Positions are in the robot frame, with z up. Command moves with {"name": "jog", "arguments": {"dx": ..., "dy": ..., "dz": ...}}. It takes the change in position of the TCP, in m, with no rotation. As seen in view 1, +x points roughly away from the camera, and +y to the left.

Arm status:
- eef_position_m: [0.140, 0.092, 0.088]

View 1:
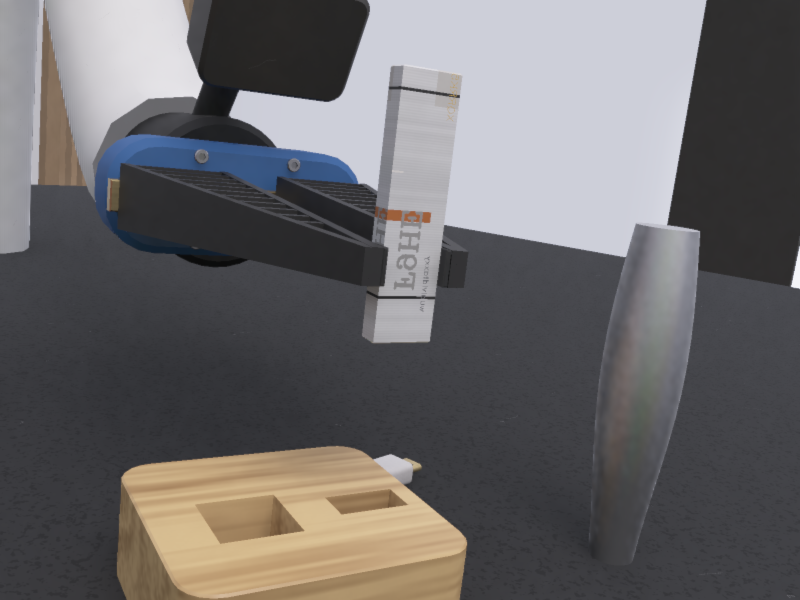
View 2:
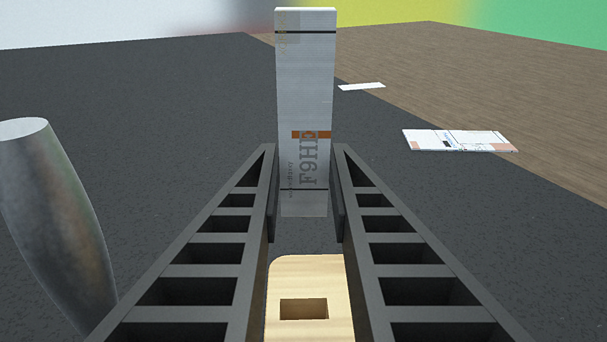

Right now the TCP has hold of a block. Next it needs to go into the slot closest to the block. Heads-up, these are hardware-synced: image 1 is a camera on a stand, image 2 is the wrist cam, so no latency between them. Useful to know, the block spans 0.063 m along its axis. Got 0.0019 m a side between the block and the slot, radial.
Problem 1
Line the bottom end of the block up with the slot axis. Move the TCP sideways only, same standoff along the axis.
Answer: {"name": "jog", "arguments": {"dx": 0.004, "dy": 0.003, "dz": 0.000}}

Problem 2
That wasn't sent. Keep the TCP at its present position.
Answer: {"name": "jog", "arguments": {"dx": 0.000, "dy": 0.000, "dz": 0.000}}
